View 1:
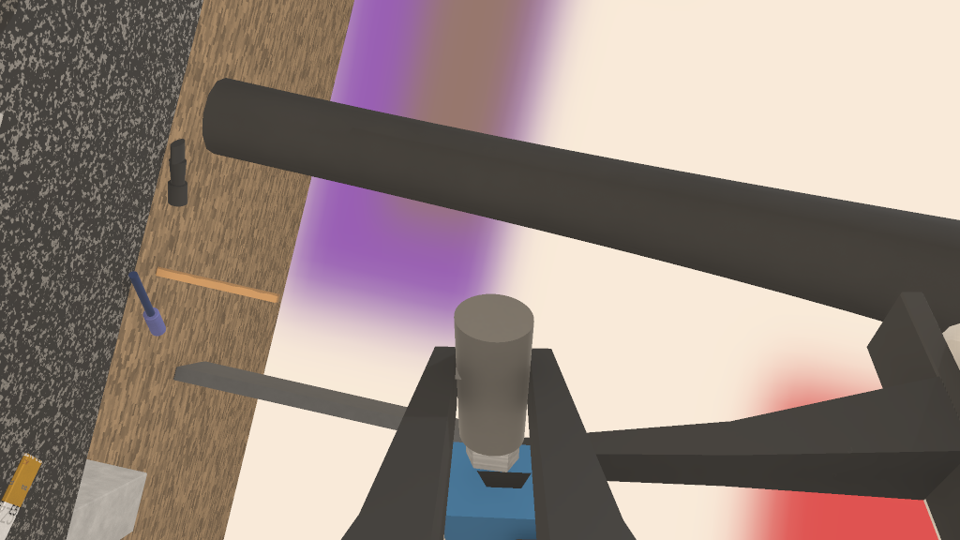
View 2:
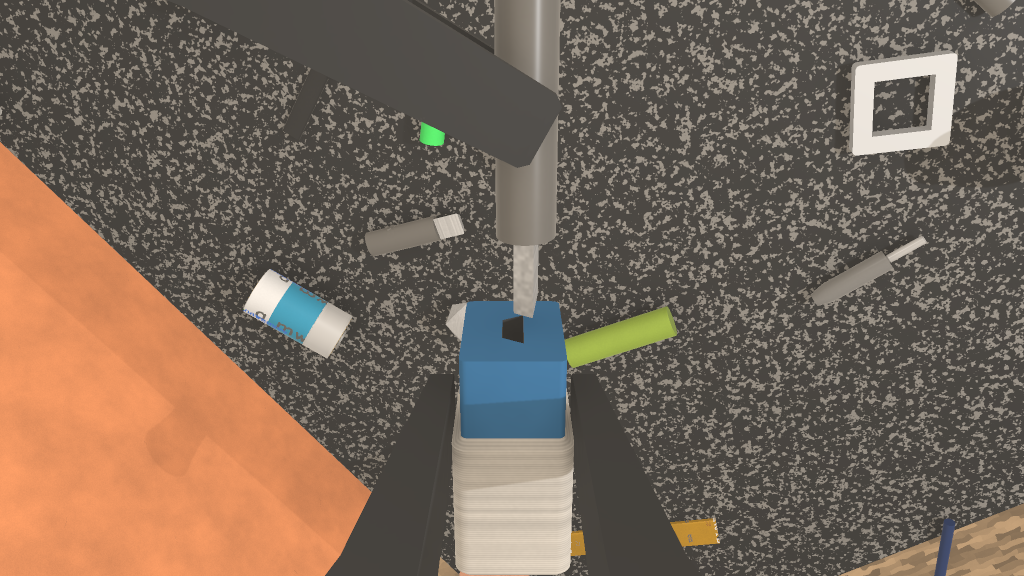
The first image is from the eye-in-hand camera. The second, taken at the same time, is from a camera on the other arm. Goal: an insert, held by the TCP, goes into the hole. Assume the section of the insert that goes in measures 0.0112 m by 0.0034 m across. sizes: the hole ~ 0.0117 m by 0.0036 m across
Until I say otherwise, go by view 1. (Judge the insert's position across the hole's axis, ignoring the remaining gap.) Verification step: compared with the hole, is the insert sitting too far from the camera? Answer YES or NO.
YES
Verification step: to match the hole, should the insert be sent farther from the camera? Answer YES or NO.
NO
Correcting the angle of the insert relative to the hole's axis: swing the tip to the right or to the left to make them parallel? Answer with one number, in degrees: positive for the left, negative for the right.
1
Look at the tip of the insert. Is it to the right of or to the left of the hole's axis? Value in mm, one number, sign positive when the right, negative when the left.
-3.0
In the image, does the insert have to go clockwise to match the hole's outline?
No.
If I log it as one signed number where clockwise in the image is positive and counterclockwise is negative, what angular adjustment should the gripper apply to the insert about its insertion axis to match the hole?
-6°
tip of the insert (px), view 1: (491, 463)
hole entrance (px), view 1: (504, 479)
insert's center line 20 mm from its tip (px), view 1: (492, 413)
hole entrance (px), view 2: (512, 328)
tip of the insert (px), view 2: (525, 306)
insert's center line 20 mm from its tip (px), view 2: (526, 190)
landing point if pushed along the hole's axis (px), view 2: (525, 322)
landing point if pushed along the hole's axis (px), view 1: (490, 469)
